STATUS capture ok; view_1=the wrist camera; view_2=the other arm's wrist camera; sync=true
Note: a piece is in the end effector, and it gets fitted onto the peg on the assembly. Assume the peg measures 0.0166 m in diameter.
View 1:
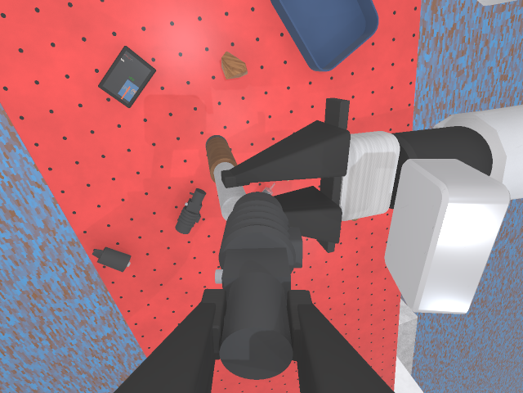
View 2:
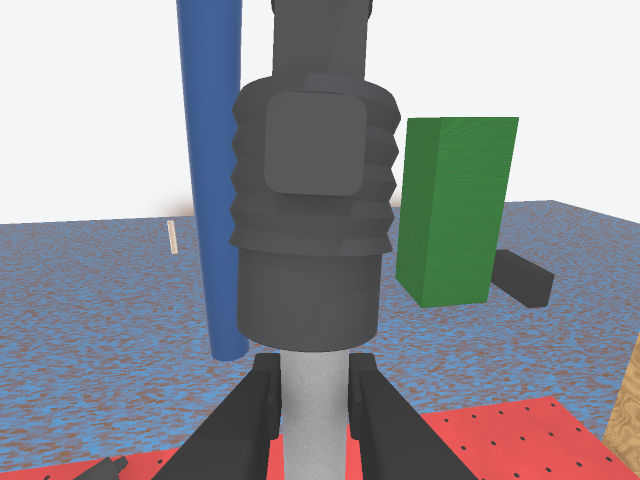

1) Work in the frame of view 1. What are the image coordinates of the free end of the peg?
(236, 210)
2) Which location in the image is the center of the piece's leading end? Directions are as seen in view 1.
(257, 215)
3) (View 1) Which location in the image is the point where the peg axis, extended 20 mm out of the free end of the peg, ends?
(242, 229)
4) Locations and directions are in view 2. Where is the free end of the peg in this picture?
(314, 320)
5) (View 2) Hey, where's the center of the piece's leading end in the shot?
(307, 323)
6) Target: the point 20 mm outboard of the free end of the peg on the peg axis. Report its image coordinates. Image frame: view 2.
(314, 238)
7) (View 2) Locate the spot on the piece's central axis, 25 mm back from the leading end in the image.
(313, 197)
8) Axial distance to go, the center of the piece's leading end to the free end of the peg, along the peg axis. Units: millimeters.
5.8 mm
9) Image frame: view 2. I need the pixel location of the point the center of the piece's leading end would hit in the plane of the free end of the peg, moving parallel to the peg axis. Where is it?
(307, 348)
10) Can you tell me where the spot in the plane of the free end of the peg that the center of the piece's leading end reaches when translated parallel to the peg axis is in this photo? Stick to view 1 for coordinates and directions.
(255, 210)
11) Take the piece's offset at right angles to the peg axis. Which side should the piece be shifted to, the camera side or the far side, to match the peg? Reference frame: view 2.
The far side, 10.7 mm.
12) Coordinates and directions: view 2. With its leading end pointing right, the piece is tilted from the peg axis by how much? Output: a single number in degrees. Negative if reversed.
-3
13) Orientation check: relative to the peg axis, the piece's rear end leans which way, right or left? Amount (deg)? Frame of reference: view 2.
3° right
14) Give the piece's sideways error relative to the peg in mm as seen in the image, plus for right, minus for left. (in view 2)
-1.6 mm
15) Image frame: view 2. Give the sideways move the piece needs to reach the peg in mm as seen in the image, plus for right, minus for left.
+1.6 mm
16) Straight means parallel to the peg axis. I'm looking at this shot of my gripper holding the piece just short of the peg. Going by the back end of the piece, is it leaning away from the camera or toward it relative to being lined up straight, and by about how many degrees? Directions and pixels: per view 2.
Away from the camera, 12°
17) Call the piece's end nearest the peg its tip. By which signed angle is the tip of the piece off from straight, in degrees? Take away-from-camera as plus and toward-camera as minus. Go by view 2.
-12°
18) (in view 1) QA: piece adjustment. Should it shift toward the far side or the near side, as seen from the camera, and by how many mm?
Near side, 4.3 mm
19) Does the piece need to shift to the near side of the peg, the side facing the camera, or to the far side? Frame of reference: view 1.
near
